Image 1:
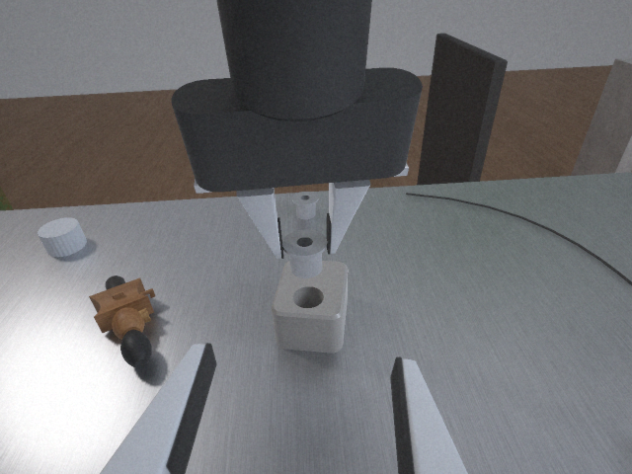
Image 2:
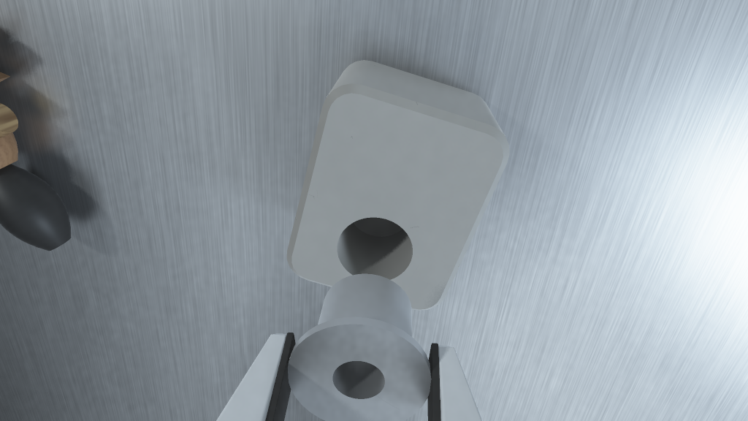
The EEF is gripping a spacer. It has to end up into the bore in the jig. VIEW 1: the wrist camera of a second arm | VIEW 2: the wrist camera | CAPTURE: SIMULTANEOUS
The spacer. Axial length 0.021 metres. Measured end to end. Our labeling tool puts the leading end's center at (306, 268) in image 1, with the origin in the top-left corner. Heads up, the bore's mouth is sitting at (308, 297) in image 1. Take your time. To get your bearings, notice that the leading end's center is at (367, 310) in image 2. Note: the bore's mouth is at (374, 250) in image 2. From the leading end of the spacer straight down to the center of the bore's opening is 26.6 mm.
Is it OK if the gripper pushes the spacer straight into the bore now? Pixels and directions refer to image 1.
Yes. It's lined up and straight, so push it straight in.
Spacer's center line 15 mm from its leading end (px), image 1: (305, 250)
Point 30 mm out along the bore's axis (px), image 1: (306, 264)
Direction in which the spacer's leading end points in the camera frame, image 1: [0.04, 0.81, 0.59]
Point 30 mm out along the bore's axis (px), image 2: (366, 319)
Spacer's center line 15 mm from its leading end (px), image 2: (361, 356)
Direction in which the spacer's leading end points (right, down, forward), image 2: [0.07, -0.46, 0.89]
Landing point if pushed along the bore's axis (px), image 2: (374, 250)
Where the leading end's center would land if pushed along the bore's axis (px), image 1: (308, 297)
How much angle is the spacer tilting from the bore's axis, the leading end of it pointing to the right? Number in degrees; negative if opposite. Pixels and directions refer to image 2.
0
